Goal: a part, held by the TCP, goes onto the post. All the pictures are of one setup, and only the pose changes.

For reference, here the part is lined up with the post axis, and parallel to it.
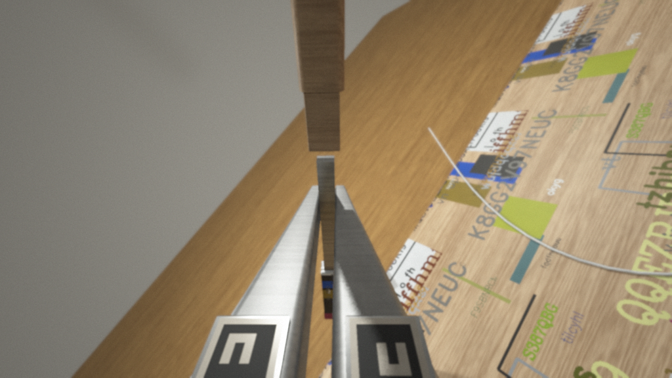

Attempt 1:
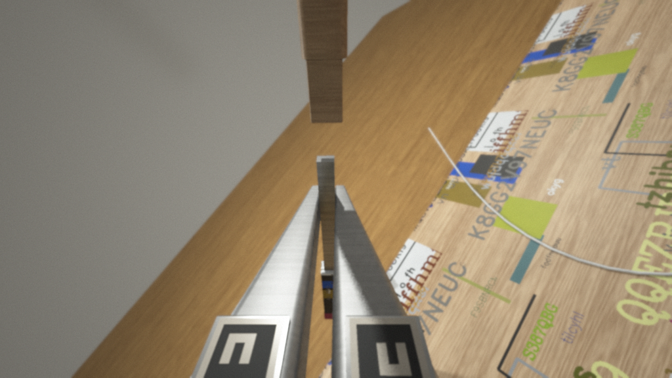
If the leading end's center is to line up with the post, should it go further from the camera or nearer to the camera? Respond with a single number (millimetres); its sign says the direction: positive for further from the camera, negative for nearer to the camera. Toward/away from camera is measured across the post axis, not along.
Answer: -5.6
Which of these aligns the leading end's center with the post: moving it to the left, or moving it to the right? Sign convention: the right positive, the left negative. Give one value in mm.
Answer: -1.3
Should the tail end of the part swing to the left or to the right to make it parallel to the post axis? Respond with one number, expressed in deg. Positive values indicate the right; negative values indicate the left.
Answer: 0
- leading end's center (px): (327, 118)
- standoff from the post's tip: 13.8 mm

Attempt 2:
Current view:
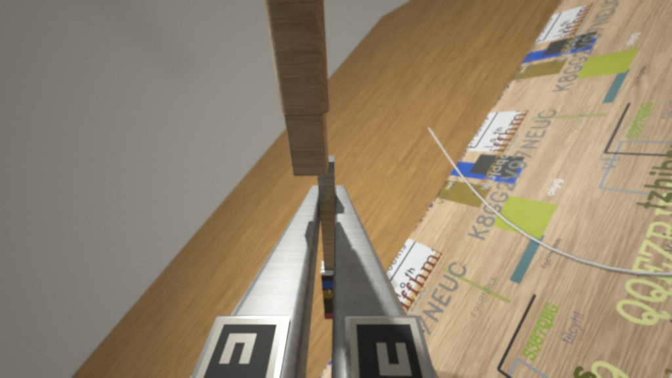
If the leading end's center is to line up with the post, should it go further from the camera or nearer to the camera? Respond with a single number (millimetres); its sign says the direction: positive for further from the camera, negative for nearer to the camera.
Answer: 10.1
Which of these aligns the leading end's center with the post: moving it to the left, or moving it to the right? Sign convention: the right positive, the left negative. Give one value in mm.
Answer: 5.3
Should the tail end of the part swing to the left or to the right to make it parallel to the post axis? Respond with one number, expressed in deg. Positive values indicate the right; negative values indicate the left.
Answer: 1
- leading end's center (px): (311, 169)
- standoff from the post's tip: 1.8 mm

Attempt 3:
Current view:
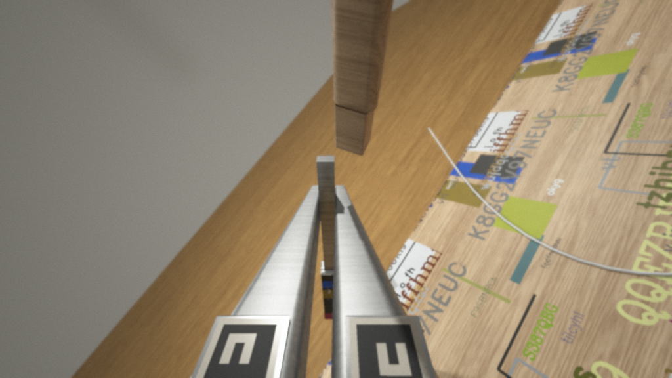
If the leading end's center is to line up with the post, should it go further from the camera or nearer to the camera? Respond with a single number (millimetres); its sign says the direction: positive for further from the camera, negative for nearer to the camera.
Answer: -6.2
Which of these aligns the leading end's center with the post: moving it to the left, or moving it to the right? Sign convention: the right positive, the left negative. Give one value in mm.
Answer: -10.8
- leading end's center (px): (353, 143)
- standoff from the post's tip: 3.0 mm

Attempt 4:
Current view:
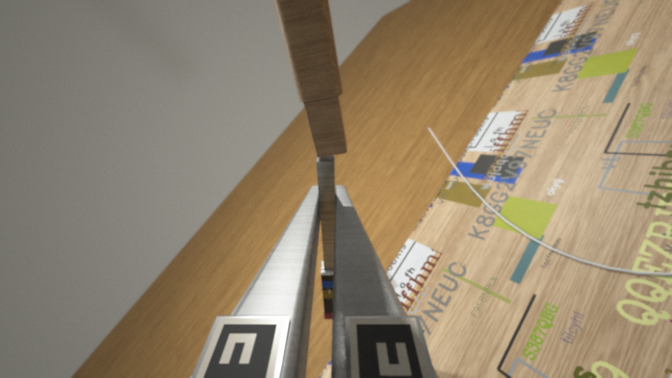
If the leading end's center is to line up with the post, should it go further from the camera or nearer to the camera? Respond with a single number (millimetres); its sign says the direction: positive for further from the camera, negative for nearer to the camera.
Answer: -1.1
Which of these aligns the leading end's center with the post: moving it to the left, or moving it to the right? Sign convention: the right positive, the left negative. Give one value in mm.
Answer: -2.7
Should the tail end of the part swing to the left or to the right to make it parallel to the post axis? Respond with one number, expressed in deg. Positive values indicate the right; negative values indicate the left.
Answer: 9
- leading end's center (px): (332, 149)
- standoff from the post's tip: 3.2 mm

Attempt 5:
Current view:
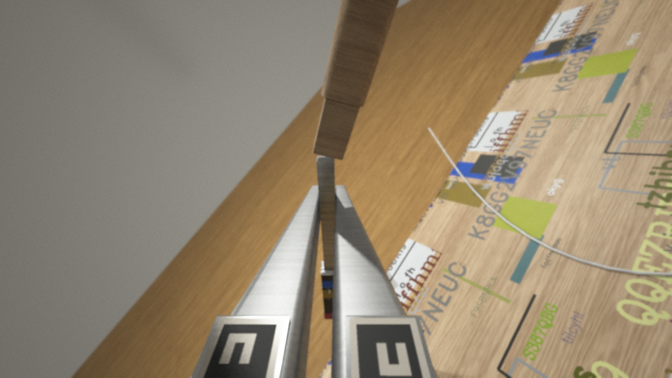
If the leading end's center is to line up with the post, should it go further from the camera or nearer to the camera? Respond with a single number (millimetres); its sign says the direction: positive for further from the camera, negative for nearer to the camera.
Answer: 0.1
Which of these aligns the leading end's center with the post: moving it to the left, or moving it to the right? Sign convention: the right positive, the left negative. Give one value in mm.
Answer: -1.2
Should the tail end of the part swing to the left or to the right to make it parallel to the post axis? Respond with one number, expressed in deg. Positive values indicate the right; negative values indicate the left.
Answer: -15
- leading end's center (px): (328, 150)
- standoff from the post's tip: 3.4 mm

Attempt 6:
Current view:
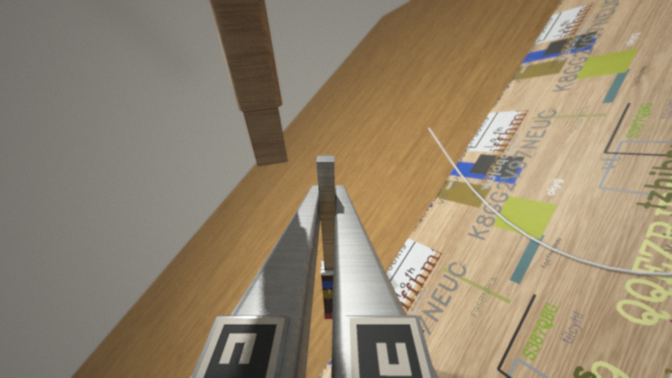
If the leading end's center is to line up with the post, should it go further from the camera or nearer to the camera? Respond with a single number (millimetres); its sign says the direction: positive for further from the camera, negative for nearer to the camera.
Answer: -3.6
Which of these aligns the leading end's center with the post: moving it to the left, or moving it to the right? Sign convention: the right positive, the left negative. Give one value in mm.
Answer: 20.2
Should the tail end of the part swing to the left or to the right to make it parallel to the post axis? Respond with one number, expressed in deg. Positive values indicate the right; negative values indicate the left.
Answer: 2
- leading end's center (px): (272, 158)
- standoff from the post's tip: 0.3 mm

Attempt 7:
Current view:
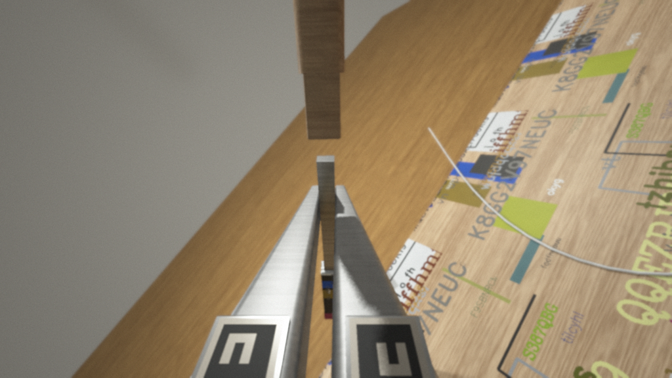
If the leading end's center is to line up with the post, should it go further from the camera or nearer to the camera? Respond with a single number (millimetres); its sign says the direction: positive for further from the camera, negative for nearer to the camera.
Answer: 1.9
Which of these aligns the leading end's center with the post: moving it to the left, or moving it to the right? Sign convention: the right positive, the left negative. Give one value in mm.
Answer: 0.0
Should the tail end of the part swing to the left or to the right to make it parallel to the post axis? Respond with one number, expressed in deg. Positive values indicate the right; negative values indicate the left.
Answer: 0
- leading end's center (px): (324, 135)
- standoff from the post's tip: 10.3 mm
